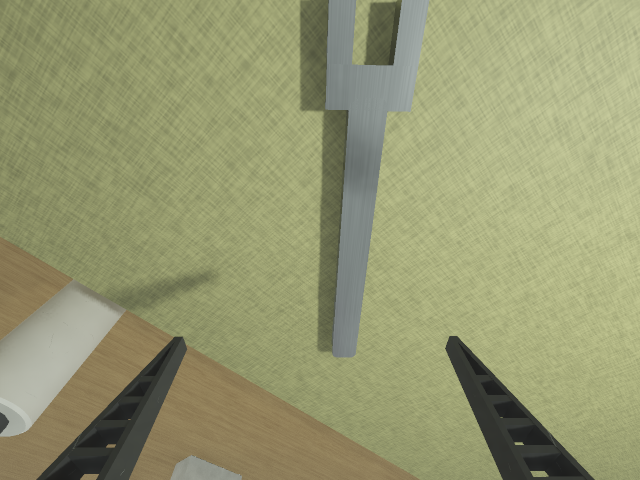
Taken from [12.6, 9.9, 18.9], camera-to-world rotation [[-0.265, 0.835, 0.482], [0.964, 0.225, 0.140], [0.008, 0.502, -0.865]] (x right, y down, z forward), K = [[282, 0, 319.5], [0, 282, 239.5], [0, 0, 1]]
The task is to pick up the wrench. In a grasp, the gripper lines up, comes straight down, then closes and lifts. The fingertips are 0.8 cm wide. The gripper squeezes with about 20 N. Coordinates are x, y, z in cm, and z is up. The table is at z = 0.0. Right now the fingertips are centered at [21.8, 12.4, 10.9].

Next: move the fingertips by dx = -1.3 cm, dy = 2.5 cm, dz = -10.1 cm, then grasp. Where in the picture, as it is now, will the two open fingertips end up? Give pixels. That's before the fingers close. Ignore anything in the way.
[278, 221] and [430, 222]

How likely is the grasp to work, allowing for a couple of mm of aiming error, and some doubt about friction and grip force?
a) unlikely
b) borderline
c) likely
c
